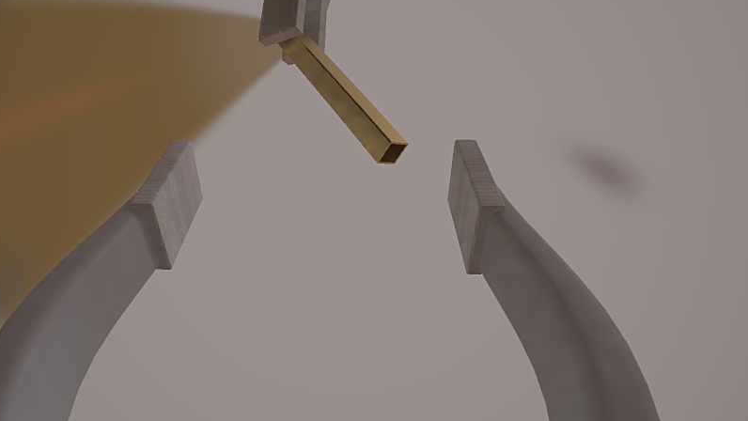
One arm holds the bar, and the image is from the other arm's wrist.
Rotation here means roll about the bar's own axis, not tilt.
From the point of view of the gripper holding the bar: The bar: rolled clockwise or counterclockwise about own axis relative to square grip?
clockwise
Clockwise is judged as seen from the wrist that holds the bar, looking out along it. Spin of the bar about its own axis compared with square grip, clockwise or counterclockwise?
clockwise
